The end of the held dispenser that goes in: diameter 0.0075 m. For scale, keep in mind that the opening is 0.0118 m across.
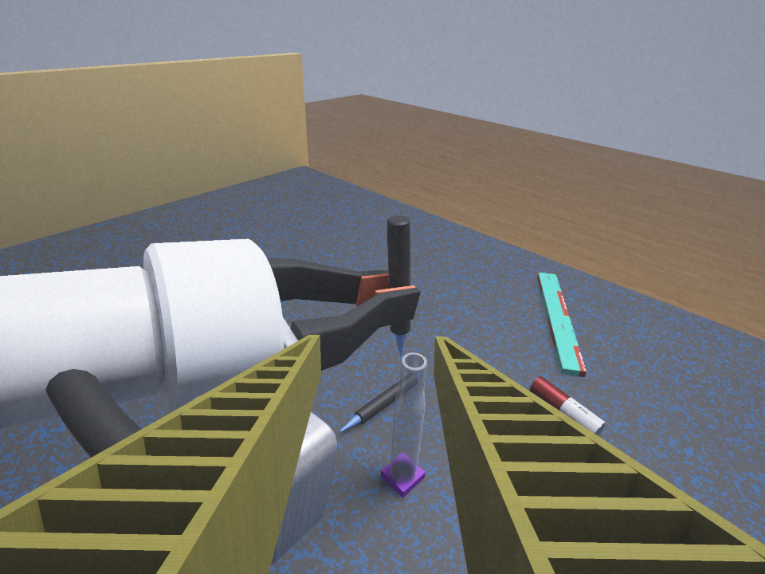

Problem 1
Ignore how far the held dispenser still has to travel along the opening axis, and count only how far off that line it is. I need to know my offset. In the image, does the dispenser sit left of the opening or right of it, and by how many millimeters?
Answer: Left of it, 9 mm
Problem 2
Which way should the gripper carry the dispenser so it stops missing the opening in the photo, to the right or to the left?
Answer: It should carry it to the right.
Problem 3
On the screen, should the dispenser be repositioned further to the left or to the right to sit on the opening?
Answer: It should be repositioned further to the right.
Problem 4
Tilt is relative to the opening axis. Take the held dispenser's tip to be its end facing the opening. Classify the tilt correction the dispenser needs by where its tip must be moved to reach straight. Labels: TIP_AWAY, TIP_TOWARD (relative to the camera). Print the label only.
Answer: TIP_AWAY
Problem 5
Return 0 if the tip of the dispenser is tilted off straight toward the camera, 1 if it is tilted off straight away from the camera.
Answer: 0
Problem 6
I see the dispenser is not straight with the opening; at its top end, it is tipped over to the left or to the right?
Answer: It is tipped to the left.
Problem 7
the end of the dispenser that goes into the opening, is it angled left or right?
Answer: right
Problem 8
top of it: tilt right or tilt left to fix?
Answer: right
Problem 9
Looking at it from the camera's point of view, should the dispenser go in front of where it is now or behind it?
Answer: front
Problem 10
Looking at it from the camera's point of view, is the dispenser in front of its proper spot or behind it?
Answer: behind
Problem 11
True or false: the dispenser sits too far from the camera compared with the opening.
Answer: True
